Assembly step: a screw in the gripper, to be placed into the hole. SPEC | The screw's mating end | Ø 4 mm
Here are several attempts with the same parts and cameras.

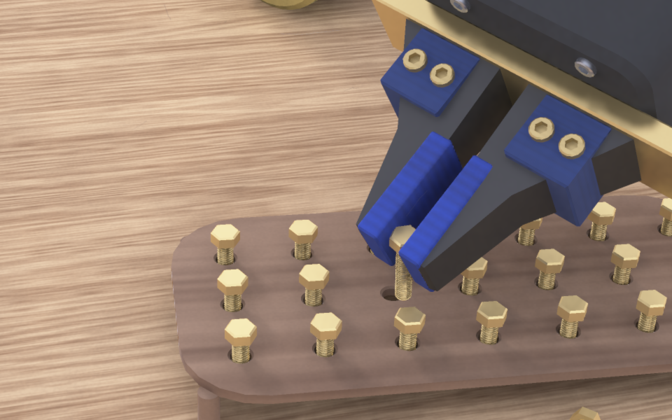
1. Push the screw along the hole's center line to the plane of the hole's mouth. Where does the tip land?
[401, 316]

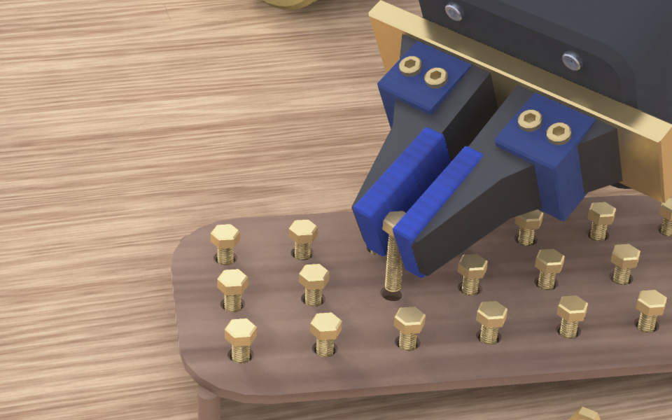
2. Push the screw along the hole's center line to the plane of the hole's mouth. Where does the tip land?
[392, 293]

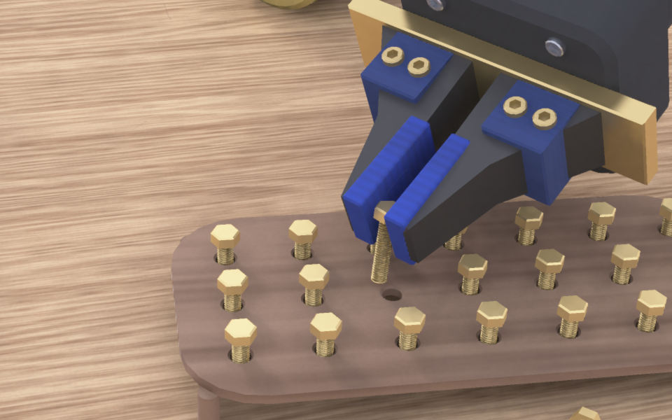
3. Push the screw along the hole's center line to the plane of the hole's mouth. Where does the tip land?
[378, 285]

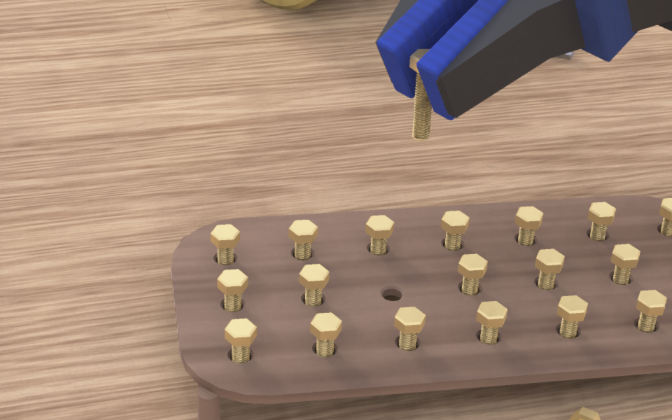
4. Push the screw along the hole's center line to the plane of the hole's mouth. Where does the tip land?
[406, 291]

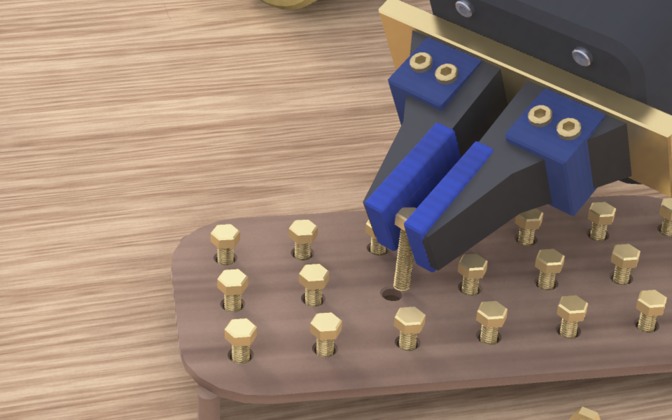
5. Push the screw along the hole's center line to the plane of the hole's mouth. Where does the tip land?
[400, 291]

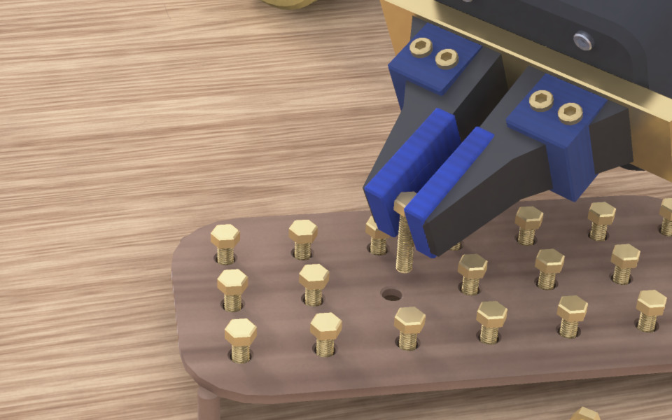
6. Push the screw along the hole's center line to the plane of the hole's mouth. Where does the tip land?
[402, 287]

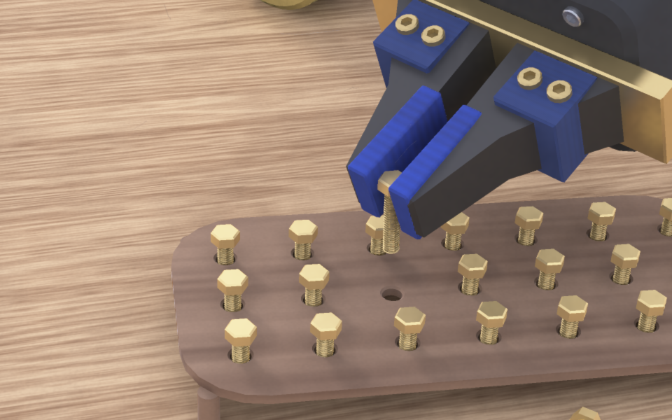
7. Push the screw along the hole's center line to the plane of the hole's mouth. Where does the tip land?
[387, 294]

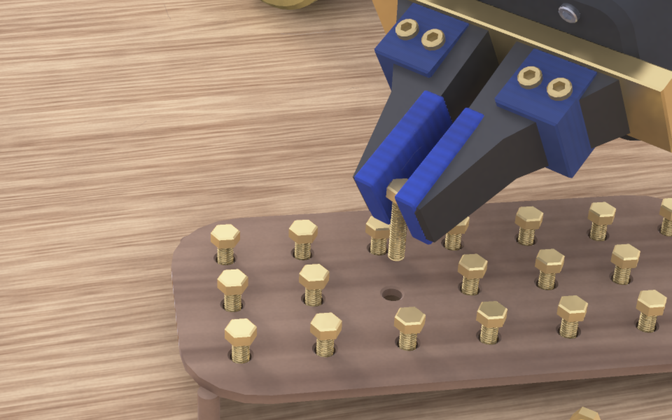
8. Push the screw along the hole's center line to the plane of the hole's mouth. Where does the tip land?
[393, 292]
